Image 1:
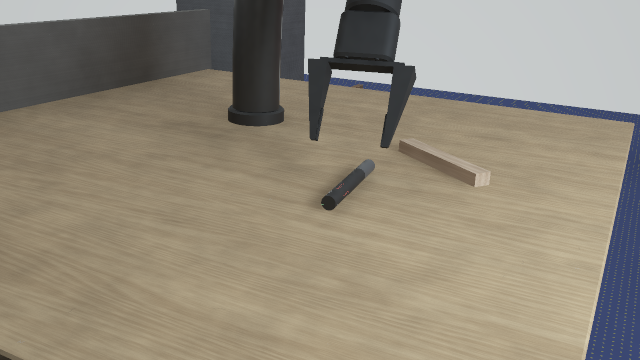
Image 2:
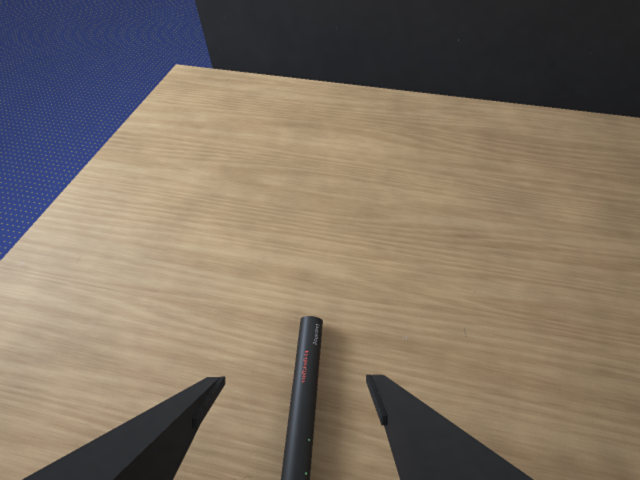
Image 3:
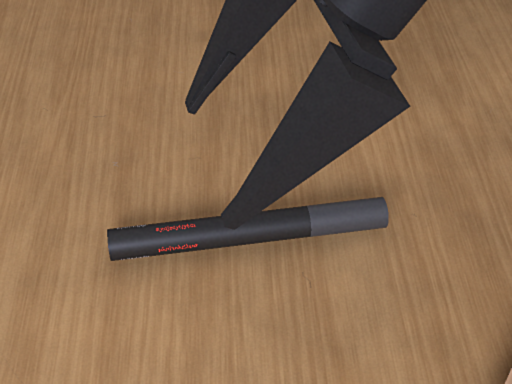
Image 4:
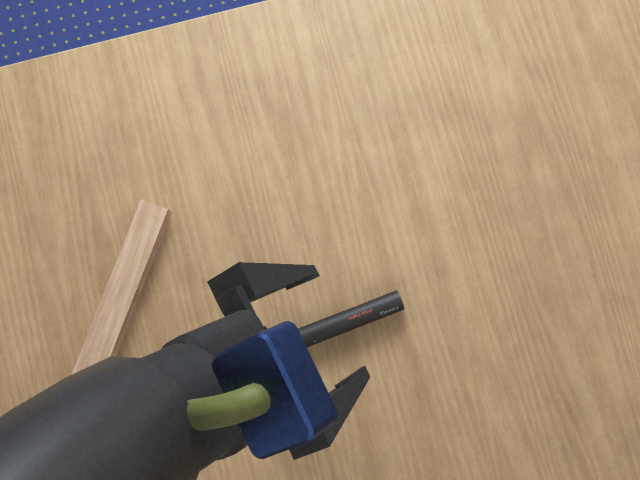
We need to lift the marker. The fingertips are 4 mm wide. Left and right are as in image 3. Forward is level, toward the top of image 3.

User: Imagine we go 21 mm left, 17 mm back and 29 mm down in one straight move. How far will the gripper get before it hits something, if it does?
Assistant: All the way
